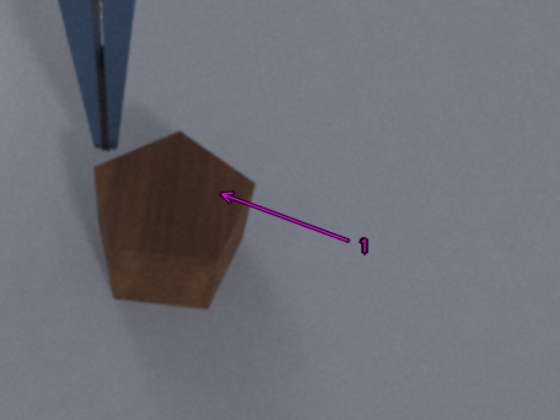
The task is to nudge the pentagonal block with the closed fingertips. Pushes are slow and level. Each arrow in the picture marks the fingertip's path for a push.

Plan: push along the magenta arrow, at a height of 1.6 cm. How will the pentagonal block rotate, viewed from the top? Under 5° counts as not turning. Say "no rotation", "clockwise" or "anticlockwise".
anticlockwise
